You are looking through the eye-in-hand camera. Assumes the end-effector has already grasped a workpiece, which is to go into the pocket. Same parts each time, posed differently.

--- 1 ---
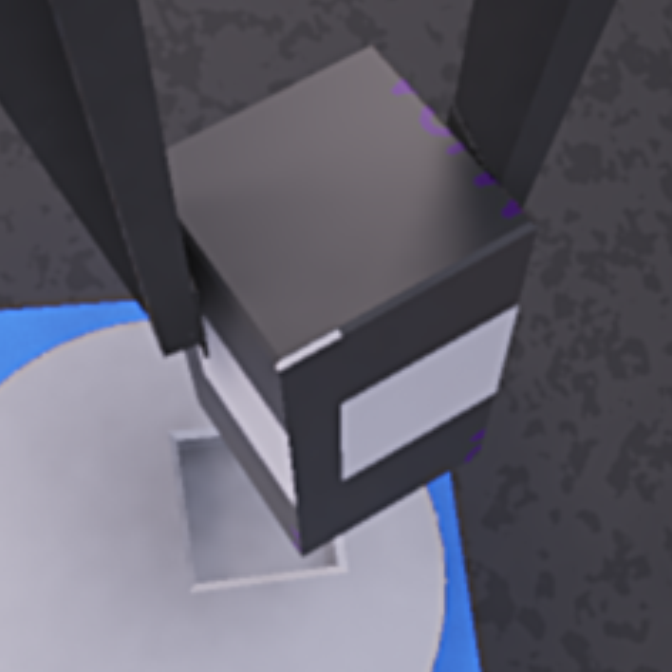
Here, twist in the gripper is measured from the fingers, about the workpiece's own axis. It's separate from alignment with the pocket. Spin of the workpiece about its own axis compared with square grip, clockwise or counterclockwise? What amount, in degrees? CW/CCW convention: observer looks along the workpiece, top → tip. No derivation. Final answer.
9.7 deg counterclockwise

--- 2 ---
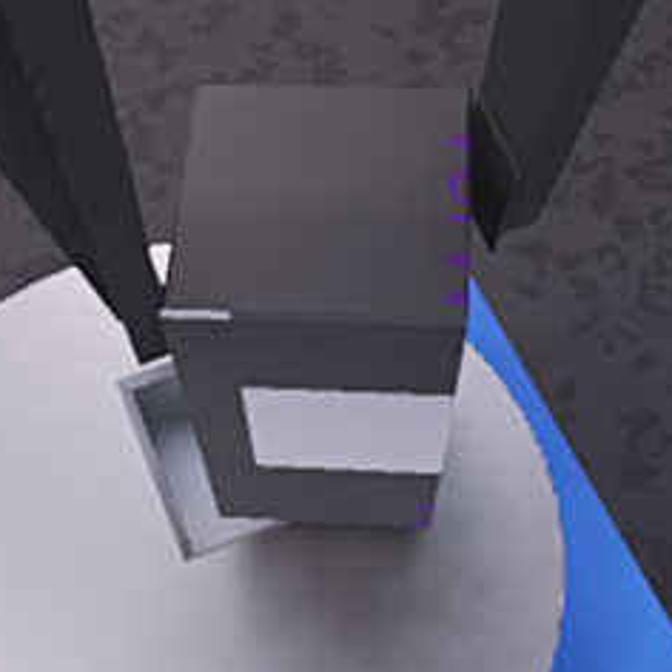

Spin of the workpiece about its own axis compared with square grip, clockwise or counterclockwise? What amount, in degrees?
26.2 deg clockwise

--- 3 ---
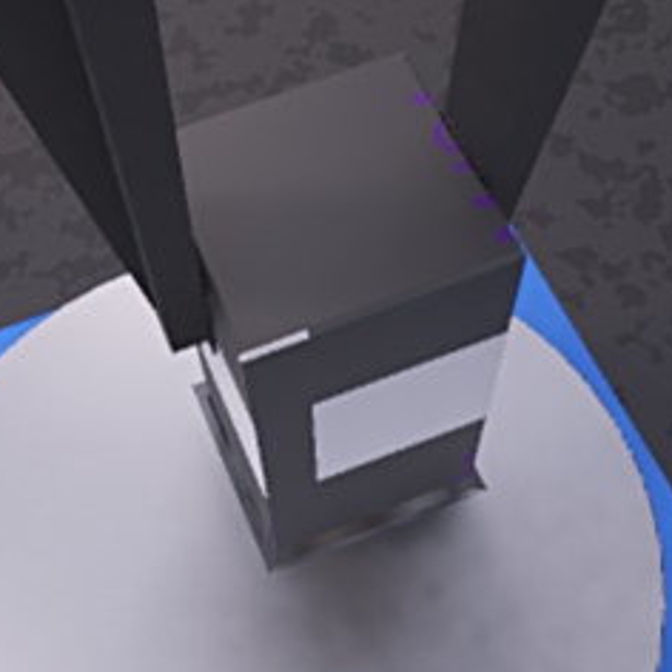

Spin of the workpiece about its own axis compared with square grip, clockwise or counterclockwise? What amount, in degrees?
0.0 deg

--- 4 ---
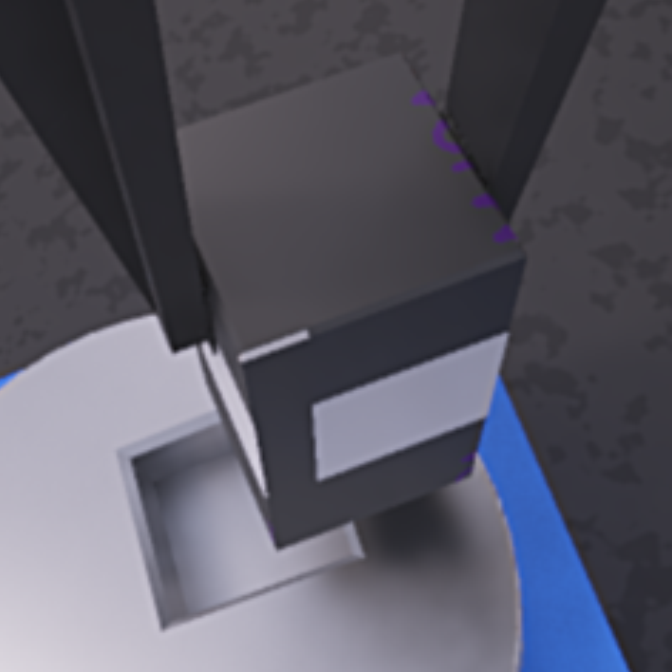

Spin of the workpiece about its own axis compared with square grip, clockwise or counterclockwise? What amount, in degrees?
0.0 deg
